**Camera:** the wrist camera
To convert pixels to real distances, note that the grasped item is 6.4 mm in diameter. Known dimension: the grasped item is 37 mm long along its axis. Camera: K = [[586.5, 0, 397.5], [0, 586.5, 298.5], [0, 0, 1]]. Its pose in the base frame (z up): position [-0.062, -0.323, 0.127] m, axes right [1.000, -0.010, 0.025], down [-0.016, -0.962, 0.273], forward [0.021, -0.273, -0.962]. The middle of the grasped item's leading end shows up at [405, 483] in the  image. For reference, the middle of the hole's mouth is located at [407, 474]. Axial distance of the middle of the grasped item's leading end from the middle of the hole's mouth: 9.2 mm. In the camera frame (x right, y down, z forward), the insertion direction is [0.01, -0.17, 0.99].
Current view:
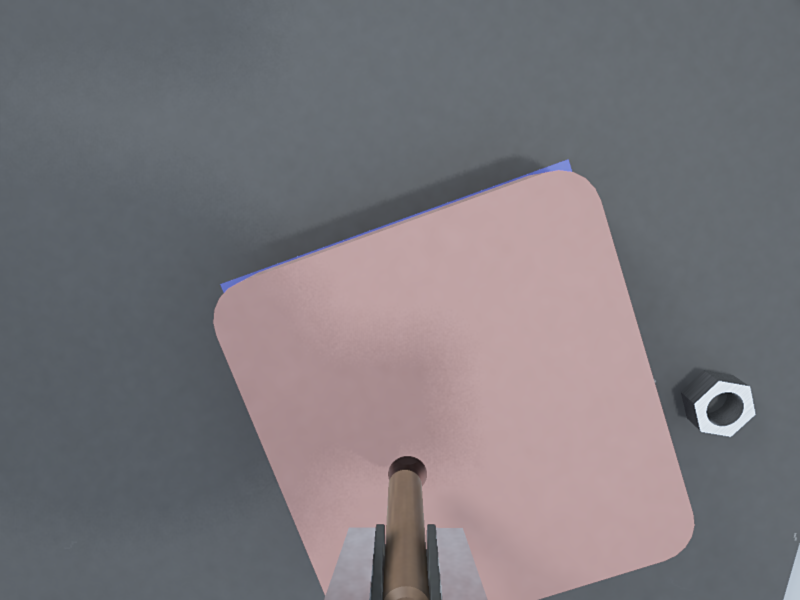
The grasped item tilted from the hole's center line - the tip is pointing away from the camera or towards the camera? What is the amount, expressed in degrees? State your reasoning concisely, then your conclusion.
If it were straight, the grasped item would be seen about 27° from end-on
It's seen about 26° from end-on
Its back end leans 27 - 26 = 1° towards the camera, so its tip points away from the camera
So: 1 deg away

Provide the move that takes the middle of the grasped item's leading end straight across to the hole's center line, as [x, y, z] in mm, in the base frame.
[0.5, -2.6, 0.3]

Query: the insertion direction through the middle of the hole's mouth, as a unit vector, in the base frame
[0.04, -0.10, -0.99]

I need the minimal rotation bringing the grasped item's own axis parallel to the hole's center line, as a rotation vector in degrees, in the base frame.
[1, 0, 0]

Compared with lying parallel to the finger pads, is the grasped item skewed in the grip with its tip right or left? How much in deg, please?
0 deg

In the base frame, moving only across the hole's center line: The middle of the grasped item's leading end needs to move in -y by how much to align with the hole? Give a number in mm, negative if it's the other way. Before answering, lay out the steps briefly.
Move right ≈ 0.5 mm, along [1.00, 0.00, 0.04]
Move away from the camera ≈ 2.7 mm, along [-0.01, -0.99, 0.10]
y: 0.5 × 0.0 + 2.7 × -0.99 = -2.7 mm
So: 2.7

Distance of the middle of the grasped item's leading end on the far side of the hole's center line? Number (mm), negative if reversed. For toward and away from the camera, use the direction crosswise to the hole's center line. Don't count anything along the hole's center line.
-2.7

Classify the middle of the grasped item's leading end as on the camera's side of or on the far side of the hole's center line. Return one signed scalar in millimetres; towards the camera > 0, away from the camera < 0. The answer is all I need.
2.7
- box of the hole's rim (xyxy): [388, 455, 427, 492]
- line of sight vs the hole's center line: 27 deg
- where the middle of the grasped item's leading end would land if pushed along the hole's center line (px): [405, 462]
